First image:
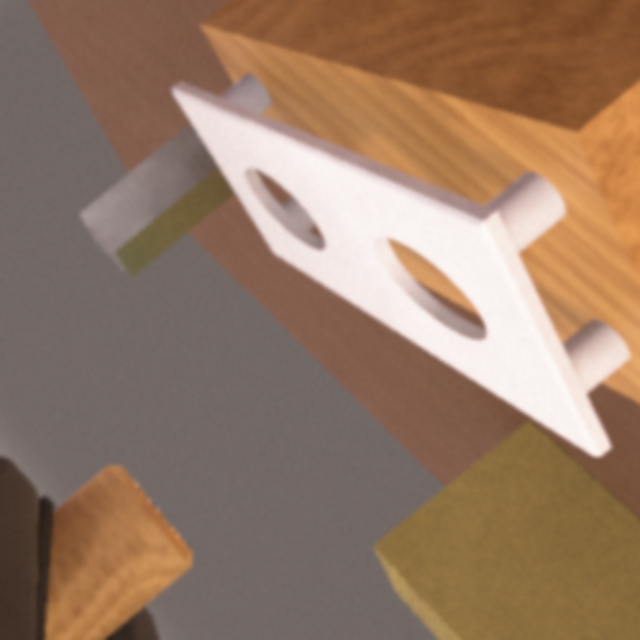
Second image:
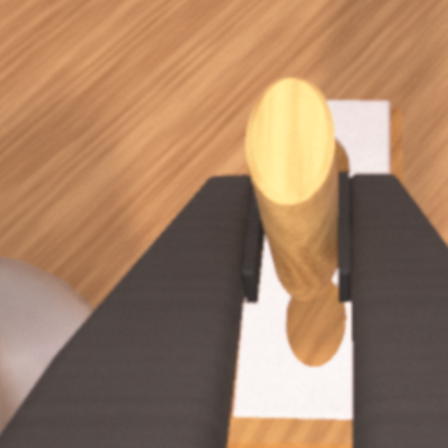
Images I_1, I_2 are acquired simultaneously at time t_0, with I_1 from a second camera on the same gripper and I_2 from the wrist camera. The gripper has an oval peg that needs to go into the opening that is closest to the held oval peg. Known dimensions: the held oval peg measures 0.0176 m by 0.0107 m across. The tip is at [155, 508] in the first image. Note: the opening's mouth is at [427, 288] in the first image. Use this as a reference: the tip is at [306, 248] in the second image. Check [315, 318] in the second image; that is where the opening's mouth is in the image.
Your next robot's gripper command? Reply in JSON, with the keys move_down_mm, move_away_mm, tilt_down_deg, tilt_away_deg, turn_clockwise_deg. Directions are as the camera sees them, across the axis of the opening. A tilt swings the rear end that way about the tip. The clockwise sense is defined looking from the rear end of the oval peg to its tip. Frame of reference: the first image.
{"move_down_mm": 0.0, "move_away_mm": 0.0, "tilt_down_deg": 0, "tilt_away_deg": 1, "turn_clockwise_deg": 2}

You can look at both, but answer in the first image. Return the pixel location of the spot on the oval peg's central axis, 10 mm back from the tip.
[79, 571]

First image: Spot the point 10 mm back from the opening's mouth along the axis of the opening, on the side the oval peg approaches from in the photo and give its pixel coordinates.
[349, 351]

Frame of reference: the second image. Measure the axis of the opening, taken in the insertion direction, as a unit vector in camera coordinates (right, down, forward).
[0.01, 0.51, 0.86]

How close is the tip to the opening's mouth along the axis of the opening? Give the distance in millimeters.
35 mm

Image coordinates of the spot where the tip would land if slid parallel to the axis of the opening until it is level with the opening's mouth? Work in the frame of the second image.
[315, 318]

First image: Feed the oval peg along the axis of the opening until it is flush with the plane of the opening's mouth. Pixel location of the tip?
[427, 288]
